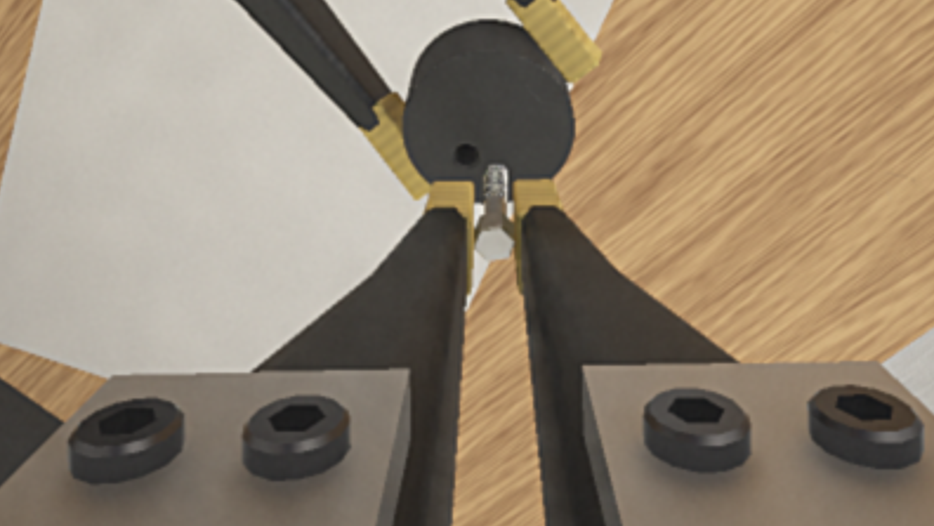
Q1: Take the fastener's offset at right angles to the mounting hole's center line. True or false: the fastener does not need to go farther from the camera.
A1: True

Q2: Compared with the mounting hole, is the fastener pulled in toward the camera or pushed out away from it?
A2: Pushed out

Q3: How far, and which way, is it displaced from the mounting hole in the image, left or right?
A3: 5.5 mm right

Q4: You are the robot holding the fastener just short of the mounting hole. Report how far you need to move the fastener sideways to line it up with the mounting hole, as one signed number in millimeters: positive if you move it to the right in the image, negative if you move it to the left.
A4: -5.5 mm

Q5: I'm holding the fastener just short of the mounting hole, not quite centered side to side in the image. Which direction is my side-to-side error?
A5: Rightward.
